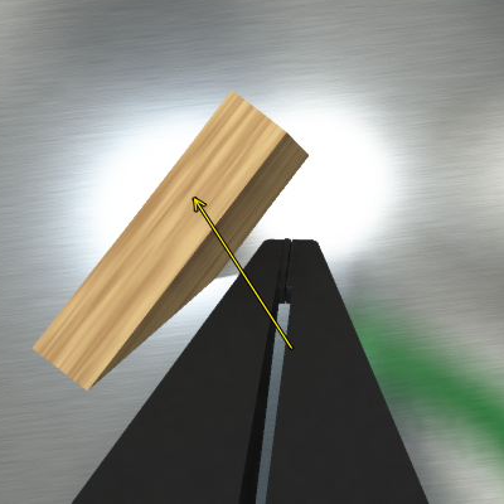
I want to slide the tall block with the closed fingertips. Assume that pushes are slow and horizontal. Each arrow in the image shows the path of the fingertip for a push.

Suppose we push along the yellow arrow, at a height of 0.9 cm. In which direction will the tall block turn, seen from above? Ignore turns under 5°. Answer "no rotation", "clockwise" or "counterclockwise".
clockwise

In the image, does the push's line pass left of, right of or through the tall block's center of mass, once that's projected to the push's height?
Left of it

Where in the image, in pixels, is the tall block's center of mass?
[220, 217]

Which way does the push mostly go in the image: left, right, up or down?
up
